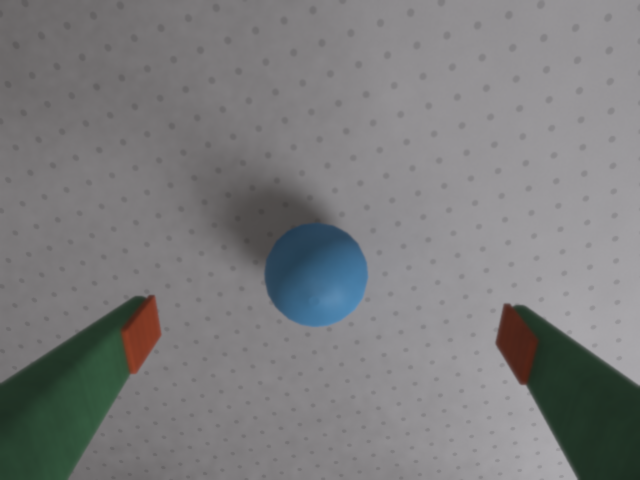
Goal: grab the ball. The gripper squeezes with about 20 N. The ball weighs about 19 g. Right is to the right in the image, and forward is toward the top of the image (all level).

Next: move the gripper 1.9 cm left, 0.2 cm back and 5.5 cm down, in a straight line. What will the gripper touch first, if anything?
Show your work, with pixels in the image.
Path of the gripper's tip: [327, 319] to [279, 243]
Height above the table: 7.1 cm to 1.6 cm
Nothing is in the way.
Answer: Nothing

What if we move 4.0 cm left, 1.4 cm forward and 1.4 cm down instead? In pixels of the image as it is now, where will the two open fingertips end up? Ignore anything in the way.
[30, 242] and [341, 248]

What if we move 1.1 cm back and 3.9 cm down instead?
[206, 280] and [451, 286]
